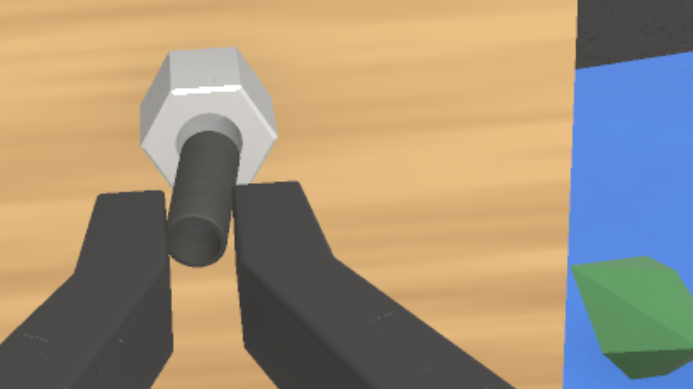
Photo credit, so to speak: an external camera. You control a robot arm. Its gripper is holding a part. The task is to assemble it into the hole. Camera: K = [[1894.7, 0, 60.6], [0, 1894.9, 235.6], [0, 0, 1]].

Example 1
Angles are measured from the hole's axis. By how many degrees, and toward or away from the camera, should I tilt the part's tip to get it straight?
5 degrees, away from the camera.
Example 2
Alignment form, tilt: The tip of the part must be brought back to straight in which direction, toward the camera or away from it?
The tip must be brought back 5° away from the camera.
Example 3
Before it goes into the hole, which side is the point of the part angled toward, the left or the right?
It's angled toward the right.
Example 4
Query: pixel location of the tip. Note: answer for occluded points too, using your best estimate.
(210, 156)
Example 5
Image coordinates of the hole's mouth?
(209, 143)
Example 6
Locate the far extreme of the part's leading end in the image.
(212, 182)
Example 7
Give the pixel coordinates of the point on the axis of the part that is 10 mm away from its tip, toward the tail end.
(201, 207)
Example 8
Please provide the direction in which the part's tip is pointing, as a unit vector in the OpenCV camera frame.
[0.16, -0.55, 0.82]
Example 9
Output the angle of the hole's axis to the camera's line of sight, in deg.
25
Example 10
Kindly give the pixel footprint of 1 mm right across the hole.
9.4
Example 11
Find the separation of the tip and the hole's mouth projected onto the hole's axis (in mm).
2.8
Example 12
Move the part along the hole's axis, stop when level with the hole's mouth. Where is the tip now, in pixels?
(209, 145)
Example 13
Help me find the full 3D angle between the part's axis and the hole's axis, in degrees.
9
